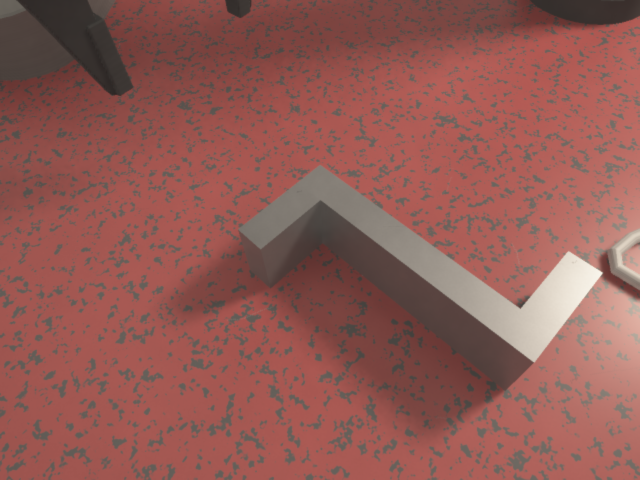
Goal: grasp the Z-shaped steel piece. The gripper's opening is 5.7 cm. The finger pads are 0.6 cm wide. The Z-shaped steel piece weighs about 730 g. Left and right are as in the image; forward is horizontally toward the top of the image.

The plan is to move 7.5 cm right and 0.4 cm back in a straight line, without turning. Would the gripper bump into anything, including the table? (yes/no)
no
